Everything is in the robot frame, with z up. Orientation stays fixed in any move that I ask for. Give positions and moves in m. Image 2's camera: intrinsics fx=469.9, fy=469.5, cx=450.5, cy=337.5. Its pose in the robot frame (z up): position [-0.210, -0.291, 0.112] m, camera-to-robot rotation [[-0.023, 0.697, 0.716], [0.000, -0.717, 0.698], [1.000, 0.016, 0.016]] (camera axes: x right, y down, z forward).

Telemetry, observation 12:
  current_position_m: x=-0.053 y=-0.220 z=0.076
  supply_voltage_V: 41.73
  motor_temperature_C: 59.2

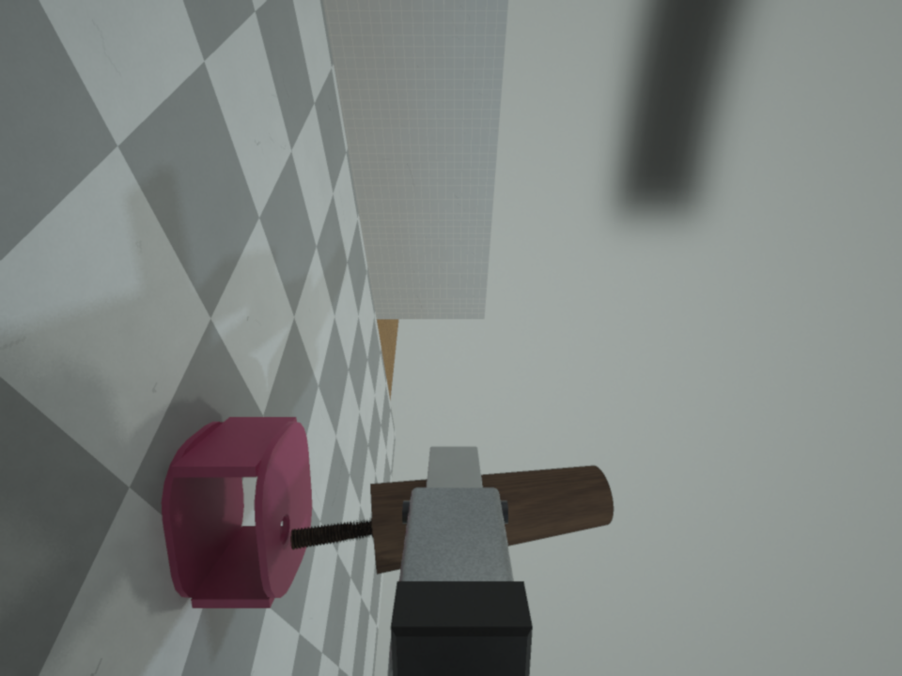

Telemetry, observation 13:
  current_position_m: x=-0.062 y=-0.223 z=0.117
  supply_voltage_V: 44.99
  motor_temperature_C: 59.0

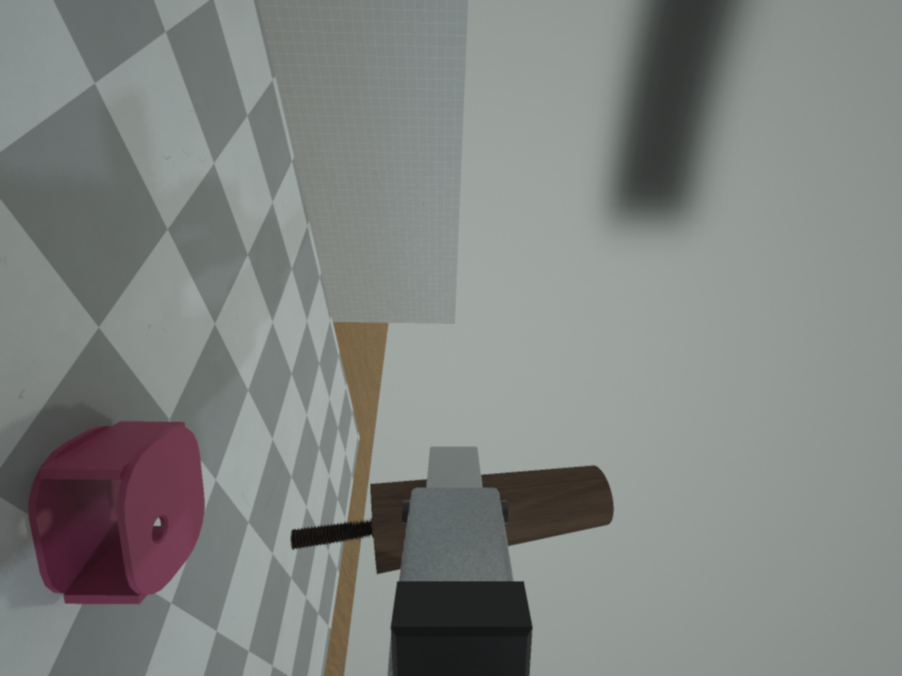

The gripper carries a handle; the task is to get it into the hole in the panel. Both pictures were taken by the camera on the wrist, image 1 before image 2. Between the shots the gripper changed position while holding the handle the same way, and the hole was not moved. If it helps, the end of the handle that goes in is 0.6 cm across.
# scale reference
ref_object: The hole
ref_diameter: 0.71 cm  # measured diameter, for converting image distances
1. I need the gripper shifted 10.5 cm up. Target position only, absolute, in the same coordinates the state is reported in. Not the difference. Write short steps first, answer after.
Now at x=-0.062 y=-0.223 z=0.117
Move by x=0.000 y=0.000 z=0.105
x: -0.062 + 0.000 = -0.062
y: -0.223 + 0.000 = -0.223
z: 0.117 + 0.105 = 0.222
Answer: x=-0.062 y=-0.223 z=0.222
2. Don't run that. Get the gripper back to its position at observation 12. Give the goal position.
x=-0.053 y=-0.220 z=0.076
